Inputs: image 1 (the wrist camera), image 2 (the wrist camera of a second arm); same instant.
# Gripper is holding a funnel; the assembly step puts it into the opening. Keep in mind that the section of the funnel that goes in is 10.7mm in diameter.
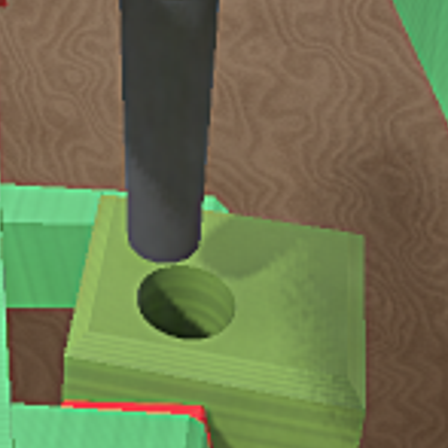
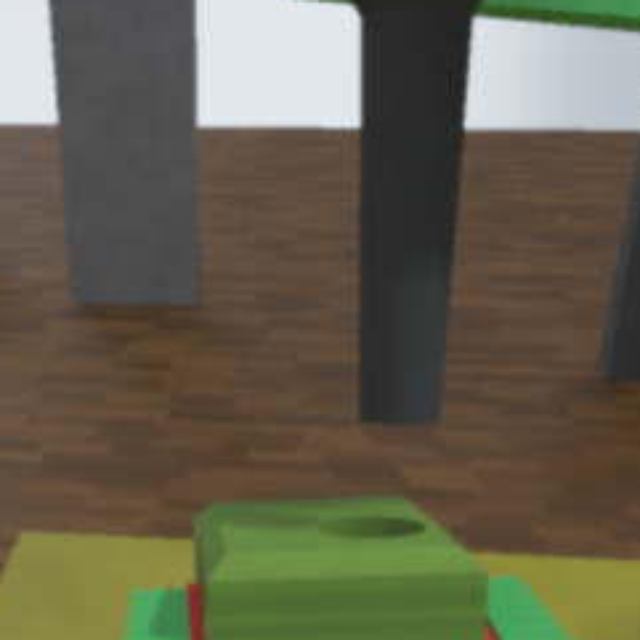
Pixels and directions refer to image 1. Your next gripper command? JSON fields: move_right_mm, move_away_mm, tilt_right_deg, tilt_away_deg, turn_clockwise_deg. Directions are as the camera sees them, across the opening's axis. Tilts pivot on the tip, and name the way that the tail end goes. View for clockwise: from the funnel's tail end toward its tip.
{"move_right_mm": 3.4, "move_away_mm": 2.1, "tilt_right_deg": 3, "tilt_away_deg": 1, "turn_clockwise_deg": 0}
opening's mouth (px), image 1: x=186, y=301
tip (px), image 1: x=163, y=237
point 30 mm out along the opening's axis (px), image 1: x=205, y=111
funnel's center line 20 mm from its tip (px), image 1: x=166, y=105
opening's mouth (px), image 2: x=371, y=527
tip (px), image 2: x=399, y=418
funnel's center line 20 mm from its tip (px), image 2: x=407, y=217
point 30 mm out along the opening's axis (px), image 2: x=375, y=242
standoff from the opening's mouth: 12.2 mm
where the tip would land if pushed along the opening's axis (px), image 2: x=396, y=532
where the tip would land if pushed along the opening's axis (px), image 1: x=157, y=310
